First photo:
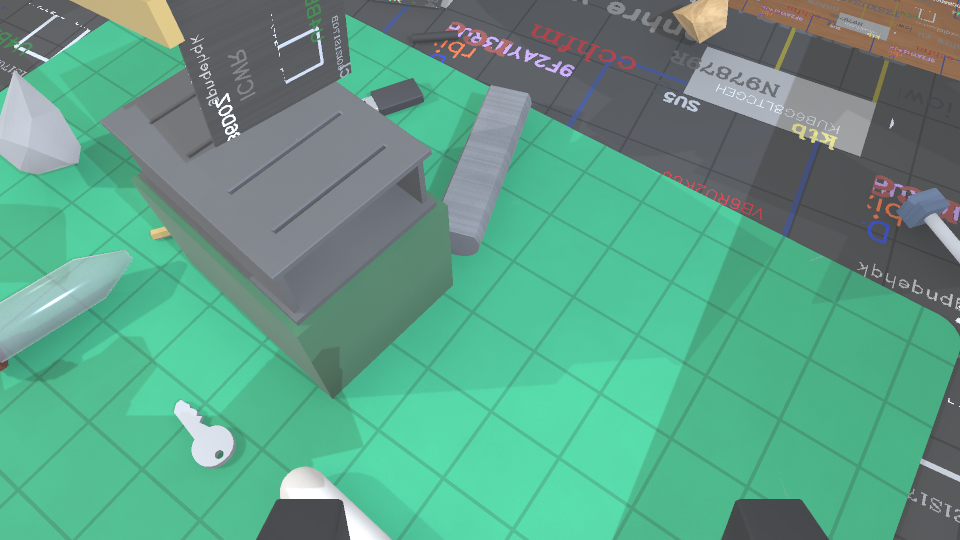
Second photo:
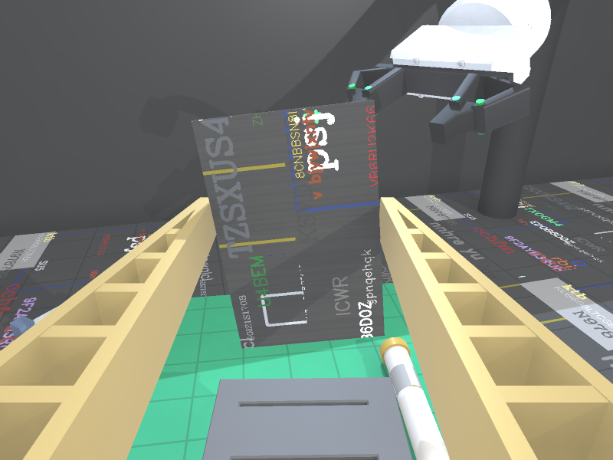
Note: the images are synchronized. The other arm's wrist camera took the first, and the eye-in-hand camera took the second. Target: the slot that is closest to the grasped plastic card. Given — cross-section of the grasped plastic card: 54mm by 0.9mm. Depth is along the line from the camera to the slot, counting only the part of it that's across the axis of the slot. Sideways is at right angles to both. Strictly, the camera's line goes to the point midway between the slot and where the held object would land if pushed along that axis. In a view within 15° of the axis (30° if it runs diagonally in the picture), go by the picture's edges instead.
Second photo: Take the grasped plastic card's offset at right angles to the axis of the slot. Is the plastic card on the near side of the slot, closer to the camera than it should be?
Yes
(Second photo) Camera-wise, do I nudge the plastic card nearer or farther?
farther
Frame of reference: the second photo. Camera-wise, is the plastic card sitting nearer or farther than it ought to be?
nearer
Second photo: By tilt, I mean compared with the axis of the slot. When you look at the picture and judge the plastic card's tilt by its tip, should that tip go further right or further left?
The tip should go further left.
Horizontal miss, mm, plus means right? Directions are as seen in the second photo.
3.6 mm
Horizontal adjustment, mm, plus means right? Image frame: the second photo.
-3.6 mm
